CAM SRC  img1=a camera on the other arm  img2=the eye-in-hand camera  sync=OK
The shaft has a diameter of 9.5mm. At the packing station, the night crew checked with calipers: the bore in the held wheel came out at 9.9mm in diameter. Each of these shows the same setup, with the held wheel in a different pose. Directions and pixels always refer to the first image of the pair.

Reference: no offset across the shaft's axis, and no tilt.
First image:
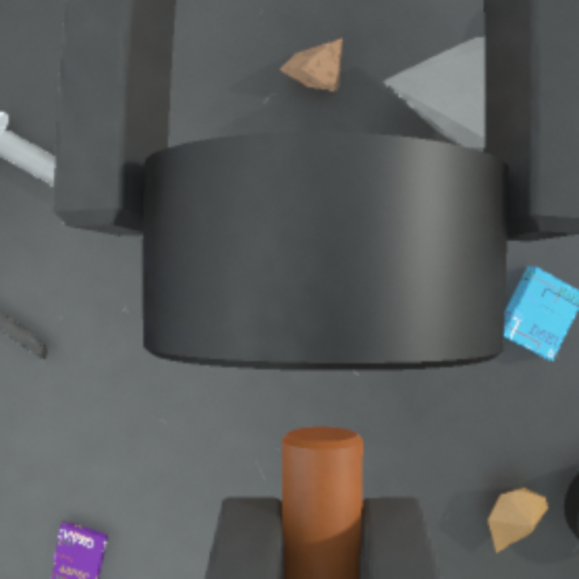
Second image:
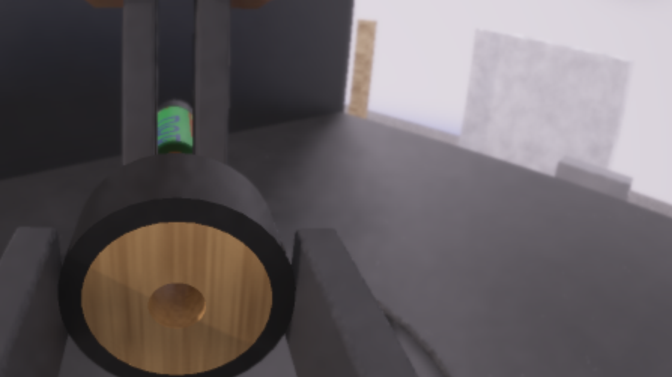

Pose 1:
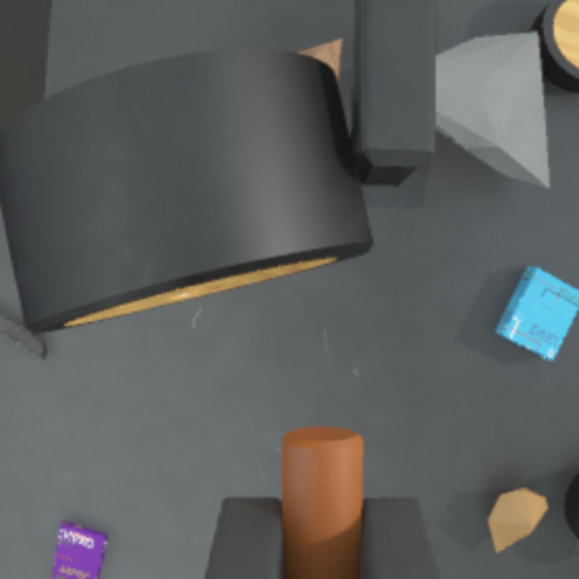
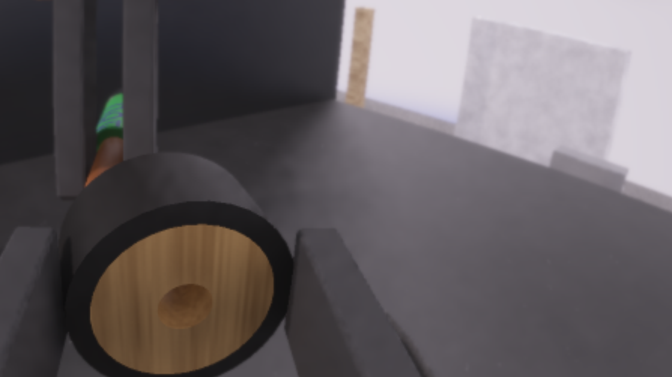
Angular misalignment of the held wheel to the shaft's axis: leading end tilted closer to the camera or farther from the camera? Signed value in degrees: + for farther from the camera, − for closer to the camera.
-2.2

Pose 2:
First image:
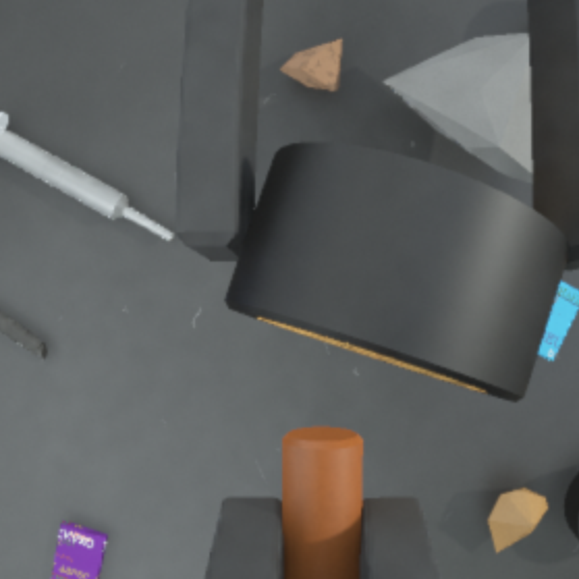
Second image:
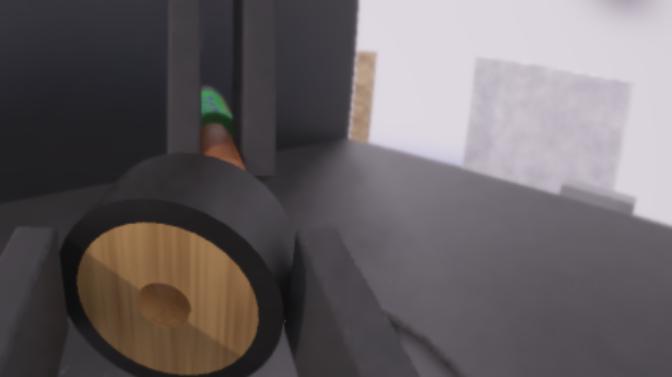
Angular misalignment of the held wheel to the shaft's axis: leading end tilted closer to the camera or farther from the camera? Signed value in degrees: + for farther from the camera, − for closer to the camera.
-6.7

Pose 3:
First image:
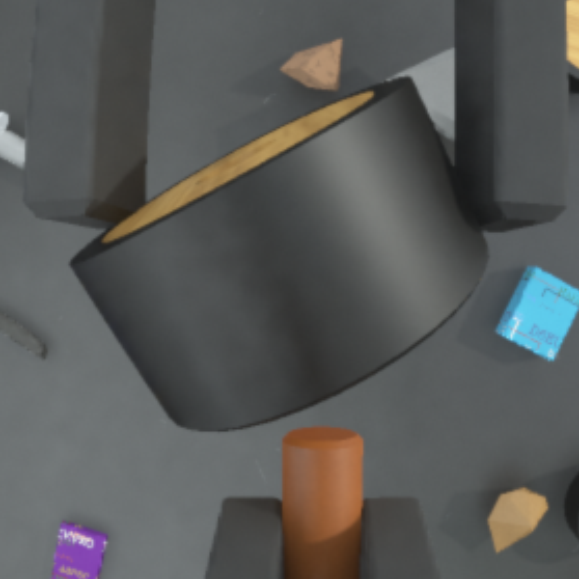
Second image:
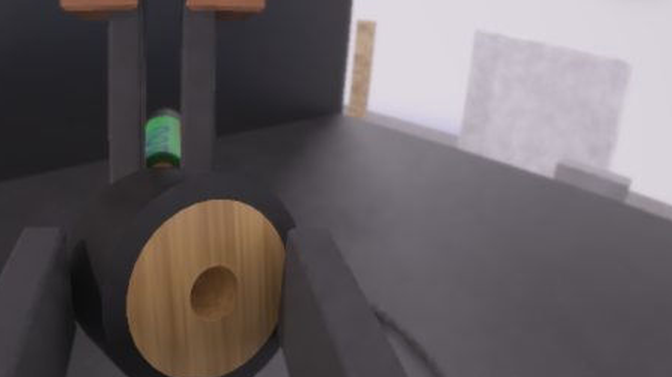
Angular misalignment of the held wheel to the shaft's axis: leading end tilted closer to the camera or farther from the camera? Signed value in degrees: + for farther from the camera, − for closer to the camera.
+17.6

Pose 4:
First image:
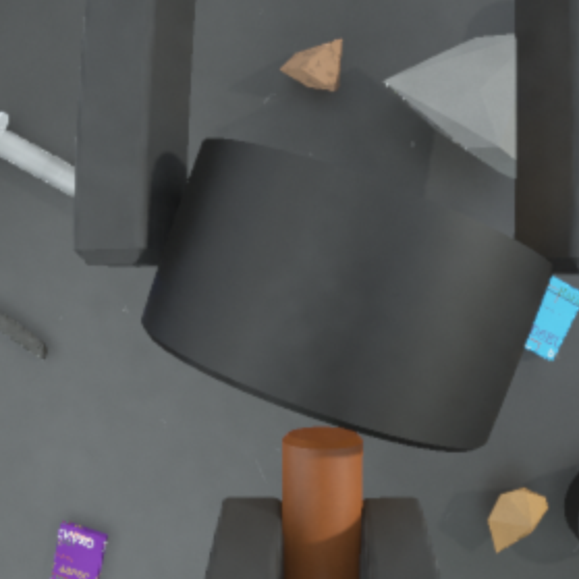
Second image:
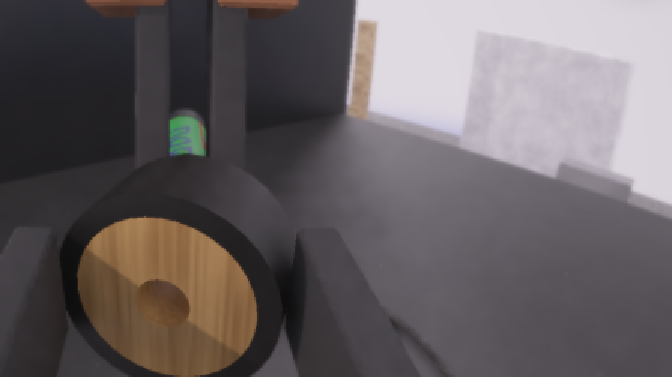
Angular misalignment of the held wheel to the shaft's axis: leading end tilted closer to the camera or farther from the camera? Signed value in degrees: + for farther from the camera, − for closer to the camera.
+1.5
